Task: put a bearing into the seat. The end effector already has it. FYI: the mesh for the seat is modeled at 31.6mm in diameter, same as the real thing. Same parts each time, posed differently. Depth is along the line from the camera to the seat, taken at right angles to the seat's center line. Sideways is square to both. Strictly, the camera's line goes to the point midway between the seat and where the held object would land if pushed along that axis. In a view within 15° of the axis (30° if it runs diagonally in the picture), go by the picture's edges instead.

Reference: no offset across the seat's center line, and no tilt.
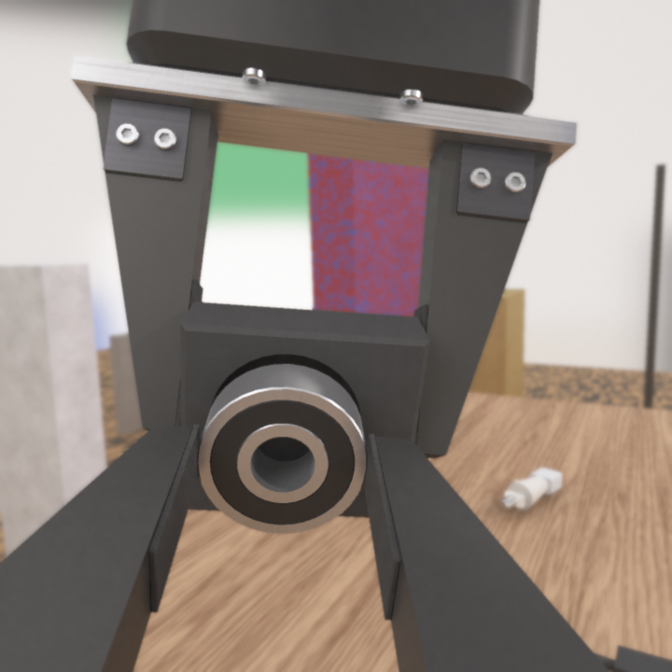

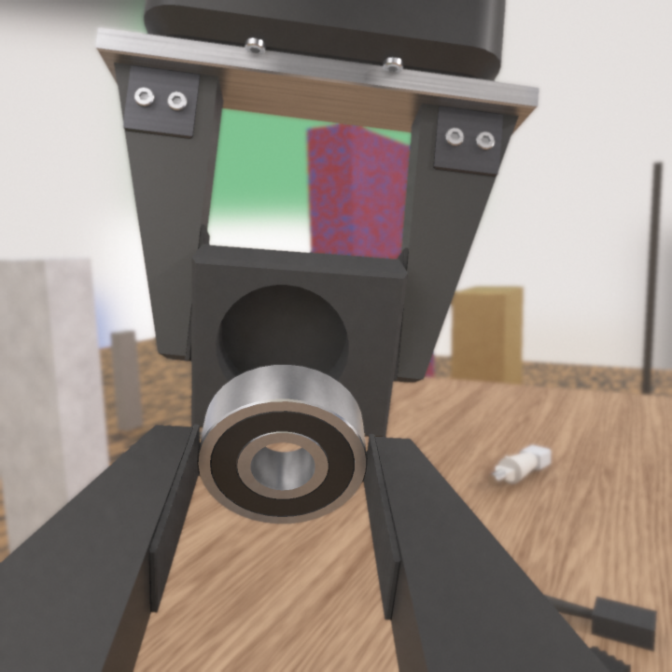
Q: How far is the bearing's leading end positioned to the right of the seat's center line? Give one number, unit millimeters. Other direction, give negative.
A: 1.9
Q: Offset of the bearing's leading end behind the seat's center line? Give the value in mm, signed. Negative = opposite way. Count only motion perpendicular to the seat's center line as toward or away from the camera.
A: 6.4
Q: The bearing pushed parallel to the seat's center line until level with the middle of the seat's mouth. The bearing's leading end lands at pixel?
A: (288, 373)

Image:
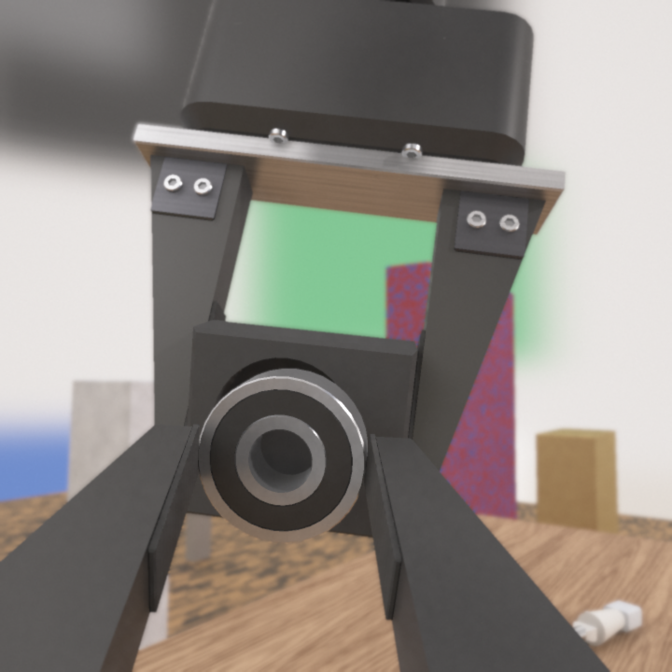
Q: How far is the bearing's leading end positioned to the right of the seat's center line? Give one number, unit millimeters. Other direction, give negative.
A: 3.4
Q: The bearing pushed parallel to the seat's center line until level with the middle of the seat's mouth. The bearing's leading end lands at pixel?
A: (298, 429)
